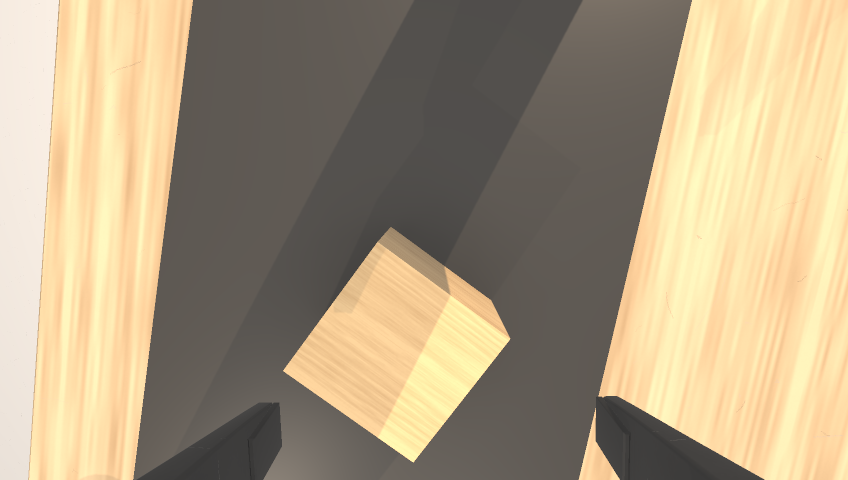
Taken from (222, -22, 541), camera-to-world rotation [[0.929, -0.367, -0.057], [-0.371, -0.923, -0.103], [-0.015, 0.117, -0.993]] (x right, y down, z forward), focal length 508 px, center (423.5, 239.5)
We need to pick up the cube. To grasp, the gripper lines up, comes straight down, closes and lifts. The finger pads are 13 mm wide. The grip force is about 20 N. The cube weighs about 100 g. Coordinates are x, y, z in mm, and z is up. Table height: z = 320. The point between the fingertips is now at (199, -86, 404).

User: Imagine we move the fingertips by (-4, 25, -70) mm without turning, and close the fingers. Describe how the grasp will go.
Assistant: It's held firmly, and lifts cleanly.
